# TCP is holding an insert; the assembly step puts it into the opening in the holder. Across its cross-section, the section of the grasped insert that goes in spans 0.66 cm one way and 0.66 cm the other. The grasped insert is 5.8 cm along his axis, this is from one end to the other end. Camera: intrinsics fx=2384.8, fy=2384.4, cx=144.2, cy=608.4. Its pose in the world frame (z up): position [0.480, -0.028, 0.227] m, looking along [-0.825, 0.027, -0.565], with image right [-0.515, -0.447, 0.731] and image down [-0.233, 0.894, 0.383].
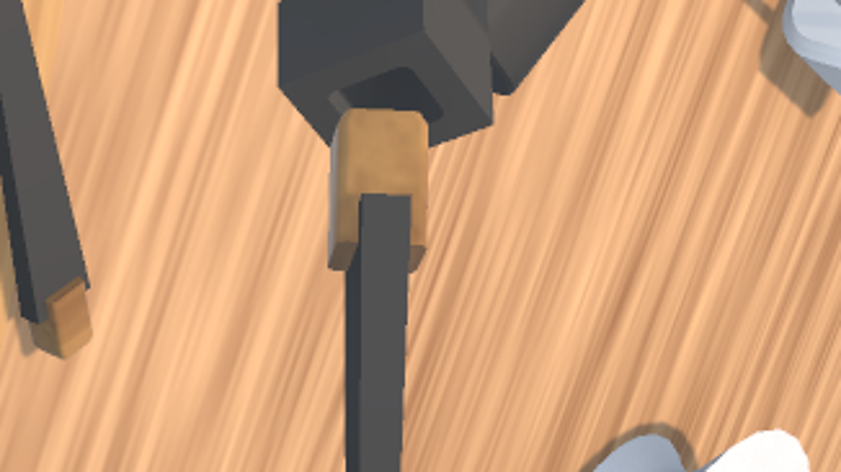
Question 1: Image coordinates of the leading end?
(379, 124)

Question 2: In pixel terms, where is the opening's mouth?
(386, 106)

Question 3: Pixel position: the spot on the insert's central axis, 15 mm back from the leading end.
(375, 319)

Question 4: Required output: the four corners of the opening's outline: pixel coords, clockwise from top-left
(324, 95), (407, 63), (448, 116), (367, 146)

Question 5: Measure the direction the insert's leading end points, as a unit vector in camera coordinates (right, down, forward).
[0.03, -0.98, 0.17]

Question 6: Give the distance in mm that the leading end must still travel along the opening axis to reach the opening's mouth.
3 mm

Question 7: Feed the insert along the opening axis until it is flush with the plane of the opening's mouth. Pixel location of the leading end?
(378, 92)

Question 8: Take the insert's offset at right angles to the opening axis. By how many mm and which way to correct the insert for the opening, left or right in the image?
1 mm right

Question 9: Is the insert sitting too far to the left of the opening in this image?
Yes

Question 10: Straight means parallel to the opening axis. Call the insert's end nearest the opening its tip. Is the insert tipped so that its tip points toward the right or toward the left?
Its tip points toward the right.

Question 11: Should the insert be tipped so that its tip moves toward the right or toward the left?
Its tip should move toward the left.

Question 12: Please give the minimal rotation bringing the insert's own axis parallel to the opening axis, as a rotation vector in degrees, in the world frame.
[10, 8, -13]

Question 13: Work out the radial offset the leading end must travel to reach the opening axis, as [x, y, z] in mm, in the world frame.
[-1.6, 0.3, 0.1]

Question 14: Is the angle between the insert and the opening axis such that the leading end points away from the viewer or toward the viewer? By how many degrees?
18° toward

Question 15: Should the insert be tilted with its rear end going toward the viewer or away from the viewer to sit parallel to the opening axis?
toward

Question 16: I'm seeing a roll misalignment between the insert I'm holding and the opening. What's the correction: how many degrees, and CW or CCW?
35° CCW

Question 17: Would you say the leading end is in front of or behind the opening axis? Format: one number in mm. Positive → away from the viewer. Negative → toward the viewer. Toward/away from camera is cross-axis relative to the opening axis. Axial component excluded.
-2

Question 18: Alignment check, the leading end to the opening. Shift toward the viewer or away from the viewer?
away

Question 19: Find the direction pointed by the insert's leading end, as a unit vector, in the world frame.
[0.07, -0.89, -0.45]

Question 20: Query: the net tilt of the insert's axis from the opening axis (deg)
18
